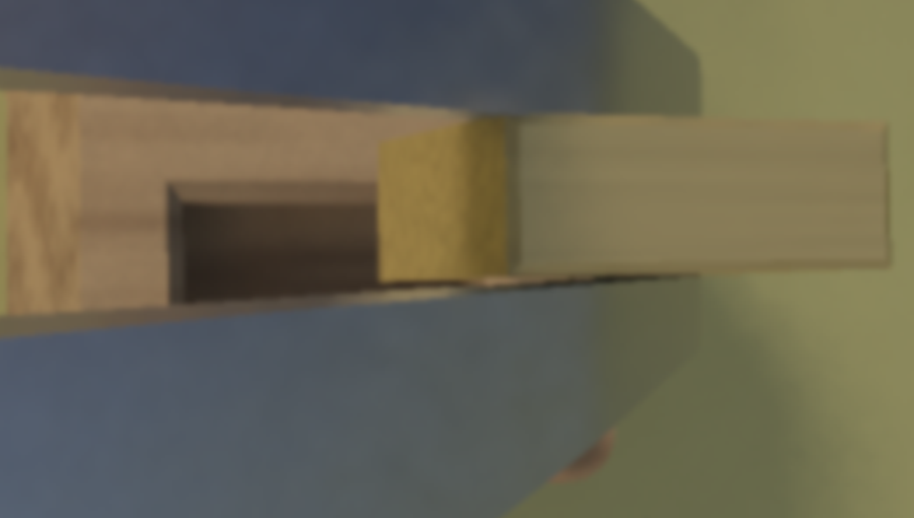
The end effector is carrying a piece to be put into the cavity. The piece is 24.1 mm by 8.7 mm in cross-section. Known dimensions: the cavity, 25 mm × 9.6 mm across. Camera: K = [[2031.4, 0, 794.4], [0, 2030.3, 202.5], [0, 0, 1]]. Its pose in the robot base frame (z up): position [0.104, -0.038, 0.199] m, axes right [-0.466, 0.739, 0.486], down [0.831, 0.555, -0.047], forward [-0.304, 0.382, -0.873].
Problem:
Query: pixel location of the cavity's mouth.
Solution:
[345, 259]

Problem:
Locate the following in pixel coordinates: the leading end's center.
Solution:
[553, 211]

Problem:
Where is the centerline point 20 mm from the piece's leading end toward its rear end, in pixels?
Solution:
[685, 196]

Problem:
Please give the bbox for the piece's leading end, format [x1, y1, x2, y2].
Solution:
[384, 153, 708, 271]

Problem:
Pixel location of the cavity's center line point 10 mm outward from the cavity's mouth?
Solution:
[383, 256]

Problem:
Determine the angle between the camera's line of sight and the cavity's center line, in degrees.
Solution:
16.7°

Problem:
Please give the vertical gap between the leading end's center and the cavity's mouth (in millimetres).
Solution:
35.9 mm

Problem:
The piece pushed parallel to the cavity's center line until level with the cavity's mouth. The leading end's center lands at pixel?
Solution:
[385, 230]

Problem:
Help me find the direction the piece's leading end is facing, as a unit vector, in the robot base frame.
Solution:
[0.00, 0.00, -1.00]

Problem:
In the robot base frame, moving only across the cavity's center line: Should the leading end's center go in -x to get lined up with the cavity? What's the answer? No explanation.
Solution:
no

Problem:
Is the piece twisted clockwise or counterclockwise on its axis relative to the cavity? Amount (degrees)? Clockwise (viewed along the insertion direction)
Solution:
0.0°

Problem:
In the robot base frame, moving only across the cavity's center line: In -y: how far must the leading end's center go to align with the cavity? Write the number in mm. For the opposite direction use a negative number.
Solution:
1.5

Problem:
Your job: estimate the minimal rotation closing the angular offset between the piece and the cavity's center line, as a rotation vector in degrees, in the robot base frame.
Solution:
[0, 0, 0]

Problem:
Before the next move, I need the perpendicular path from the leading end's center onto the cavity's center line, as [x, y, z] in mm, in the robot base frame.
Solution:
[3.8, -1.5, 0.0]

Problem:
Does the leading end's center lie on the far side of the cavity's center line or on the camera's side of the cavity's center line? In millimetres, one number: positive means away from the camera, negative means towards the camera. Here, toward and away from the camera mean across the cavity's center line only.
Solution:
3.5

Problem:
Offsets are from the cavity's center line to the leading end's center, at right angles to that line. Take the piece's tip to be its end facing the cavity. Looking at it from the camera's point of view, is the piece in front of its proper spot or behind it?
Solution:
behind

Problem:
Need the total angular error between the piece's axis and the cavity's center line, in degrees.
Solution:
0.0°
